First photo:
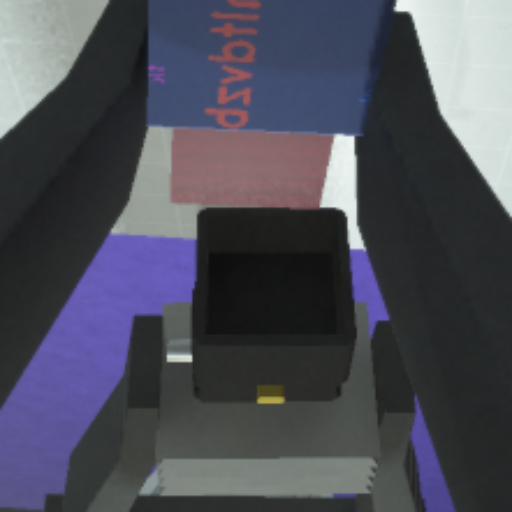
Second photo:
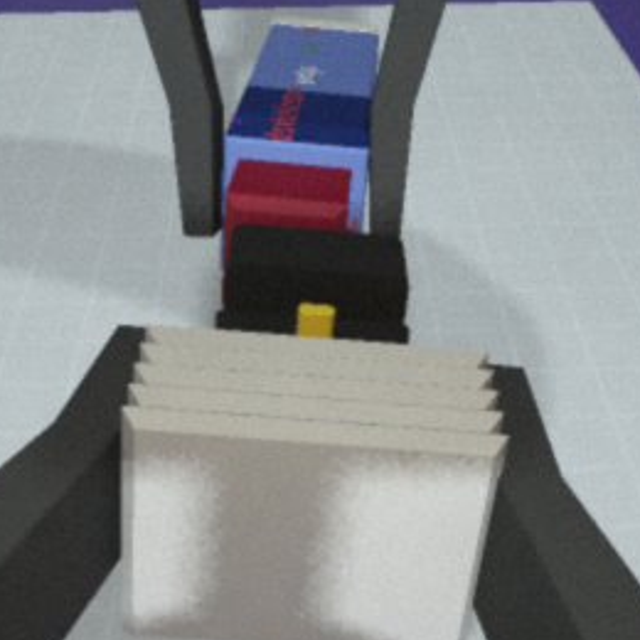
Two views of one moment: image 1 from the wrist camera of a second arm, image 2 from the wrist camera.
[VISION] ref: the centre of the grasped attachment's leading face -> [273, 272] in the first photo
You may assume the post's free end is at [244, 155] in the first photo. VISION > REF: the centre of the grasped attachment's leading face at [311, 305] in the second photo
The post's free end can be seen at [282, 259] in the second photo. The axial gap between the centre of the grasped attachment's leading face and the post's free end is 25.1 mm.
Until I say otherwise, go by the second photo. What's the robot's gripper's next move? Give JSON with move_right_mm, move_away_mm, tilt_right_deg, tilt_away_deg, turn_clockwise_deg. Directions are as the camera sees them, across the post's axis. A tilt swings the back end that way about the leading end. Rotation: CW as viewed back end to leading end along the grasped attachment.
{"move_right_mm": -6.1, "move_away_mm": 5.0, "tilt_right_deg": -3, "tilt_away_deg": -1, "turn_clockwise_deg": -1}
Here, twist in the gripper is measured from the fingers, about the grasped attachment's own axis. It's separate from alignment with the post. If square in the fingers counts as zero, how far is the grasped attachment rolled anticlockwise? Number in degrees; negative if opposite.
0
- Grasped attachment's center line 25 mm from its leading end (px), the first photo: [268, 344]
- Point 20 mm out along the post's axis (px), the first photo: [235, 230]
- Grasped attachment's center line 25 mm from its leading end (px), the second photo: [309, 391]
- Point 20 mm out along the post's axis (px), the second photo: [270, 311]
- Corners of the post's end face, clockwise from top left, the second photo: [235, 209], [335, 218], [326, 308], [231, 299]
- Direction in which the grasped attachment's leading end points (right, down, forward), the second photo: [0.01, -0.51, 0.86]
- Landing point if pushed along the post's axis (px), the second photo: [322, 240]
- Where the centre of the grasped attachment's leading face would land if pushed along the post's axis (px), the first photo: [289, 181]
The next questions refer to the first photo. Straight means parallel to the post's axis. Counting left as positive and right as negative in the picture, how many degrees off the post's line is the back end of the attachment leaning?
-3°
